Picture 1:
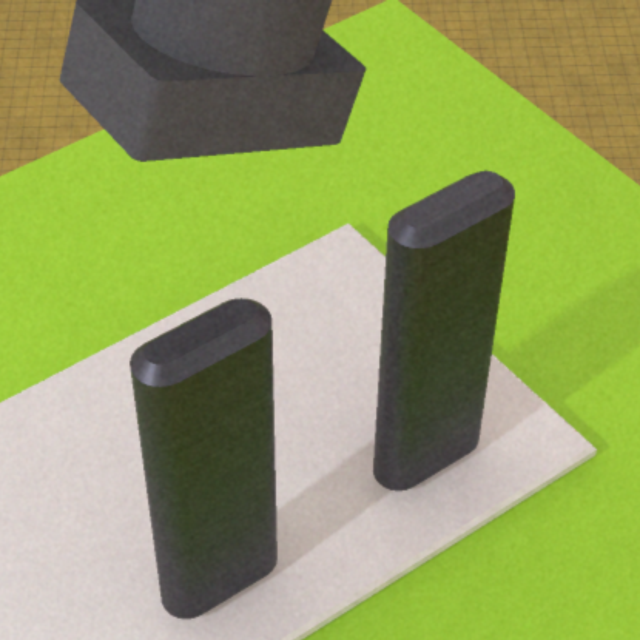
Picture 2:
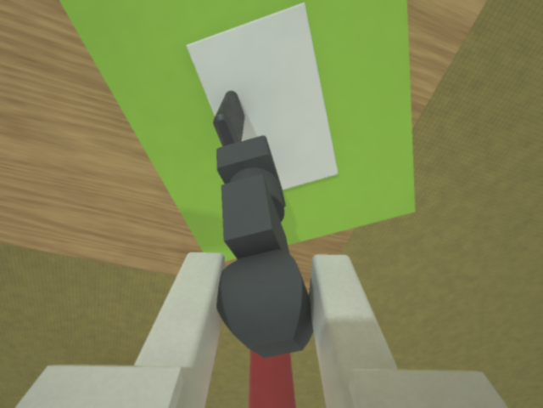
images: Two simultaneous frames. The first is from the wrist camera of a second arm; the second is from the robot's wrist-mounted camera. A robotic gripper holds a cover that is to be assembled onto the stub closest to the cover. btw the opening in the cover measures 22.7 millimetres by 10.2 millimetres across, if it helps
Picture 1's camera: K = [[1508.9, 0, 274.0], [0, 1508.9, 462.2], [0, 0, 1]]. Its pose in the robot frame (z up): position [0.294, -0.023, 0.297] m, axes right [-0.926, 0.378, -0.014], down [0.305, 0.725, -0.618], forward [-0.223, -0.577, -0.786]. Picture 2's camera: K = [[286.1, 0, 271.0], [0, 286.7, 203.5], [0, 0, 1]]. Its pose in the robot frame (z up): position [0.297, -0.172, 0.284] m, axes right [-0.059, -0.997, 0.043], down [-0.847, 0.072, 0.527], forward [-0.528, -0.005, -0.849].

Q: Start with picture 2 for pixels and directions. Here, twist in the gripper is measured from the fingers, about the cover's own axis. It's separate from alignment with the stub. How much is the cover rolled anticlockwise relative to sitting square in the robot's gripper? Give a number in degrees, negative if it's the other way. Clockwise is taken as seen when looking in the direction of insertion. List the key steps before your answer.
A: Across its leading end, its midline runs from (229, 176) to (274, 164)
Square in the fingers, that would run from (228, 172) to (275, 168)
So it's rolled about 14° anticlockwise
So: +14
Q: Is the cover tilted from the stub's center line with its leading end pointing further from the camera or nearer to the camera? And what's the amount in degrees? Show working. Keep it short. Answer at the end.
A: Leading end at (252, 170)
50 mm back along its center line: (268, 289)
If it were straight, that would be at (249, 253)
The difference has a component of 42.0 px further from the camera
At about 2.66 px/mm, that's 42.0 / 2.66 = 15.8 mm
Its tail end leans asin(15.8 / 50) = 18° that way, so its leading end points nearer to the camera
So: nearer, 18°
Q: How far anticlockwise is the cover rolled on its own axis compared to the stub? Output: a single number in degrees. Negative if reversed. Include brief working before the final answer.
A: Across its leading end, its midline runs from (229, 176) to (274, 164)
Matched to the stub, that would run from (229, 176) to (274, 163)
So it's rolled about 2° clockwise
So: -2
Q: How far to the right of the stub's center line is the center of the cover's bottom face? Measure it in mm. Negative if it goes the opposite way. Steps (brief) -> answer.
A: Leading end at (252, 170), stub at (226, 137)
Gap along the axis ≈ 25.3 mm
Pushed straight on, it lands at (252, 147)
Its miss has a component of 27.2 px to the right
Scale that way ≈ 2.13 px/mm
Offset = 27.2 / 2.13 = 12.8 mm
So: +12.8
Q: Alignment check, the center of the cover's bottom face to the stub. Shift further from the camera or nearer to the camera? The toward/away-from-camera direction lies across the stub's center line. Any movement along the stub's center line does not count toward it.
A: nearer
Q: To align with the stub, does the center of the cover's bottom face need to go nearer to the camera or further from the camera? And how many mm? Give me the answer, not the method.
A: nearer, 2.9 mm
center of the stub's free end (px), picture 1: (200, 330)
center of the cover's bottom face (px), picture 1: (203, 113)
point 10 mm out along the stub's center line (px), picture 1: (196, 276)
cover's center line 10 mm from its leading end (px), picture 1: (223, 39)
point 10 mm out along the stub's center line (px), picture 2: (224, 144)
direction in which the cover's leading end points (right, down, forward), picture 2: [-0.14, -0.78, 0.61]
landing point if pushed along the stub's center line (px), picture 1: (212, 261)
